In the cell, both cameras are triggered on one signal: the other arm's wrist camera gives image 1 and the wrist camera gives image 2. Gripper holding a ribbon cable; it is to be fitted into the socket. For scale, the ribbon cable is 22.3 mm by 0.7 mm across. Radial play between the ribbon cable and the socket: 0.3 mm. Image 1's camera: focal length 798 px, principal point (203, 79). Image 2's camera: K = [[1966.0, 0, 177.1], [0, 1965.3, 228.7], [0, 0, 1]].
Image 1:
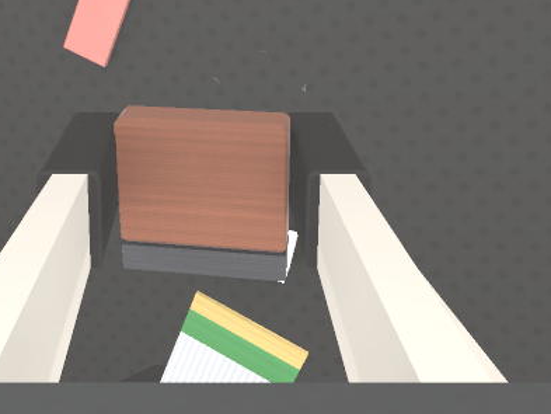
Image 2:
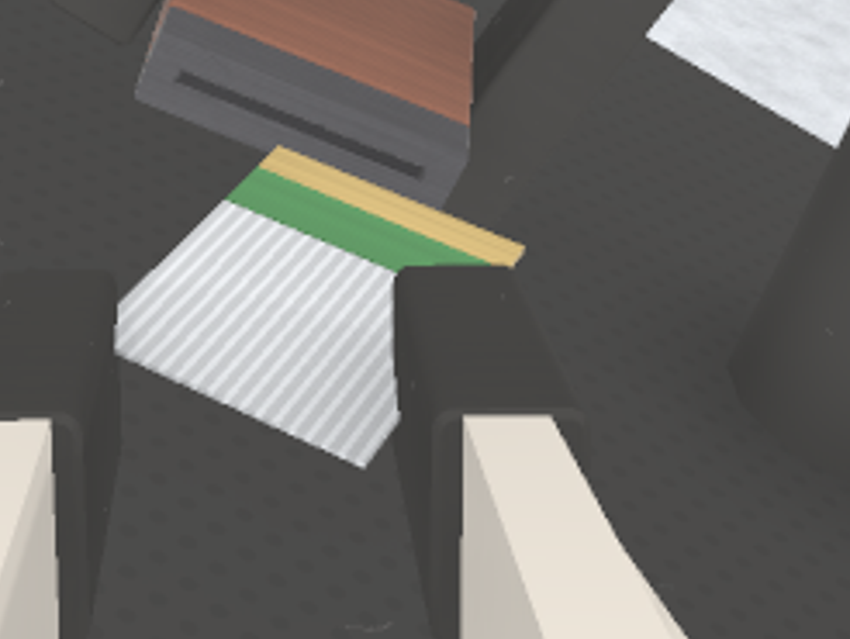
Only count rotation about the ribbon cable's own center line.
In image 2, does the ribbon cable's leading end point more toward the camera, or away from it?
Away
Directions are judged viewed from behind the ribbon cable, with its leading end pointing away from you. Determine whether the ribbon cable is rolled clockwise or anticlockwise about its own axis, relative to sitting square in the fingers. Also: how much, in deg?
Clockwise, 11°
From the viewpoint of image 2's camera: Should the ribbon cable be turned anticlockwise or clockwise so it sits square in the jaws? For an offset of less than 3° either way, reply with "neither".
Anticlockwise
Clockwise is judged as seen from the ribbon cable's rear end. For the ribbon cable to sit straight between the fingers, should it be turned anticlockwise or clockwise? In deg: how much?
Anticlockwise, 11°
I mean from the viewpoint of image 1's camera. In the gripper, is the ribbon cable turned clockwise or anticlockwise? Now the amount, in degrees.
Anticlockwise, 11°
